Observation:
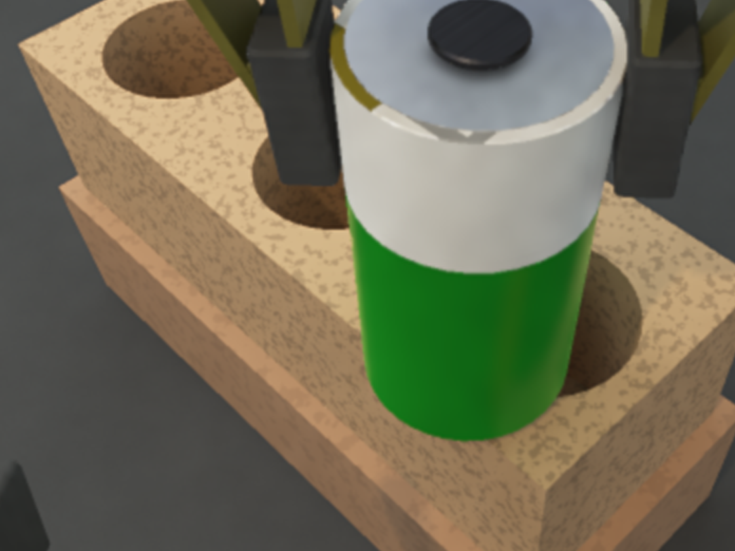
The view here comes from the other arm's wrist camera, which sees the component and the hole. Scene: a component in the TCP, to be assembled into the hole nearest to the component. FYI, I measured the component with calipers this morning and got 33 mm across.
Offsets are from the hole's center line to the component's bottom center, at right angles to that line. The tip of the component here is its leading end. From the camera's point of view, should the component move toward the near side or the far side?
Toward the far side.
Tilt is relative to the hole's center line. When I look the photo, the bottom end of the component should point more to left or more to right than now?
right
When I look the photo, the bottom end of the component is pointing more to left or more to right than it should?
left
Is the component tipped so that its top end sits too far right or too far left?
right
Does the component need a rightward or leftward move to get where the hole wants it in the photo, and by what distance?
Rightward, 12.2 mm
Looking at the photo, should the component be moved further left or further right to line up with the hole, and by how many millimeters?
Further right, 12.2 mm
